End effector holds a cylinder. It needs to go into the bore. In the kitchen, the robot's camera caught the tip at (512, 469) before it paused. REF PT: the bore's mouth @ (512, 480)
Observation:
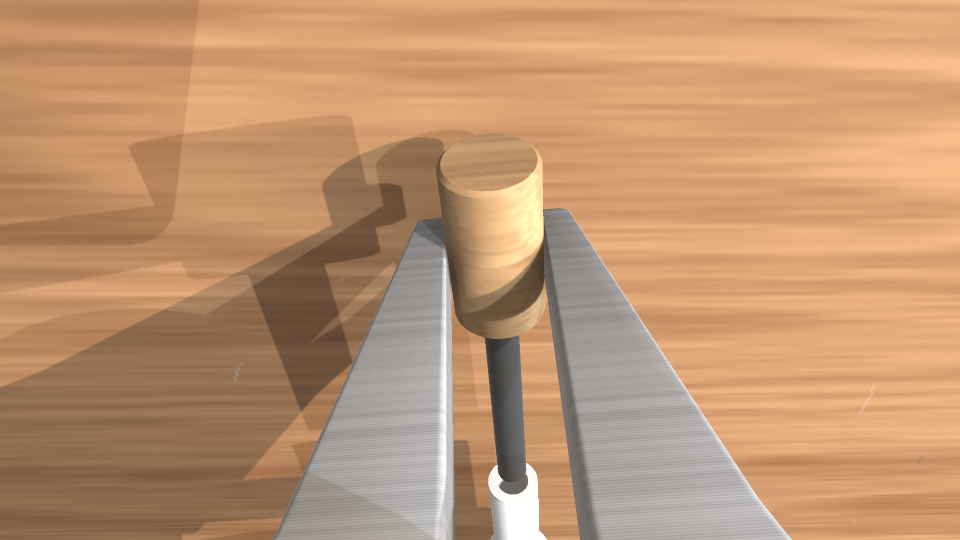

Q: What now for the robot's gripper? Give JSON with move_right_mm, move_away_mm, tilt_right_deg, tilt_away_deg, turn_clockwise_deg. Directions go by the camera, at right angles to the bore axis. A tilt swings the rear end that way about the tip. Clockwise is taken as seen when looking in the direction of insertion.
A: {"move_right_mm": 0.0, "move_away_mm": 0.2, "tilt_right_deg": 0, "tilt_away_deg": 0, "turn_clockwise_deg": 0}
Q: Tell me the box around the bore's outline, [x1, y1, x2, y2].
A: [497, 467, 528, 494]
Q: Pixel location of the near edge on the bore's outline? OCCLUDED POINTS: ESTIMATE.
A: (513, 494)
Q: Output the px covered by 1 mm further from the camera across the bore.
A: 5.5
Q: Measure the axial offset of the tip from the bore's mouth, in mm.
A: 3.6
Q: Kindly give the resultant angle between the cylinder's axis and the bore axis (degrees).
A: 0
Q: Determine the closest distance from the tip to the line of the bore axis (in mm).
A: 0.2
